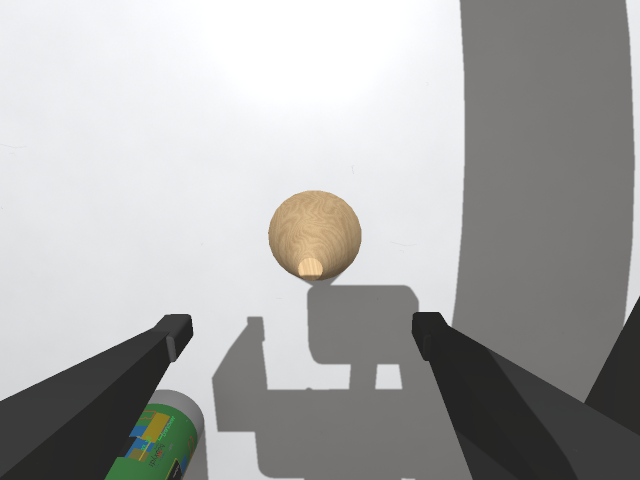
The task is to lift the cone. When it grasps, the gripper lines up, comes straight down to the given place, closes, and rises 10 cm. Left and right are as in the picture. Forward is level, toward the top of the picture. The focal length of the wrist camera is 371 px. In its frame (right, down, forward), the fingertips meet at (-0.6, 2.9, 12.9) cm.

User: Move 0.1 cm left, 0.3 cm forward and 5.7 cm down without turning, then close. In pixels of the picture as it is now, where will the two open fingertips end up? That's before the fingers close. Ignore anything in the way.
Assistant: (230, 264) and (383, 263)

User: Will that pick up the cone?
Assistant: Yes

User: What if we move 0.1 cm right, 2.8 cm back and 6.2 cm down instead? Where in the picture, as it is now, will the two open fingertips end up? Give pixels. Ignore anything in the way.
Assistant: (241, 317) and (385, 316)

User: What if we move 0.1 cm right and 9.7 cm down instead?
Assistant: (250, 247) and (377, 246)

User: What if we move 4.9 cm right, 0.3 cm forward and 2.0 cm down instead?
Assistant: (333, 296) and (527, 294)

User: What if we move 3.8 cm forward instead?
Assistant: (182, 218) and (419, 214)

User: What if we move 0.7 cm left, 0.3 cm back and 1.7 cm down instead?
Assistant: (191, 310) and (384, 309)

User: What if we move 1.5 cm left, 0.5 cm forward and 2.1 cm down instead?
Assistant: (173, 287) and (363, 285)

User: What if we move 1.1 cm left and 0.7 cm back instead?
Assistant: (163, 342) and (378, 341)

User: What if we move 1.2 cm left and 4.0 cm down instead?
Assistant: (197, 282) and (365, 281)
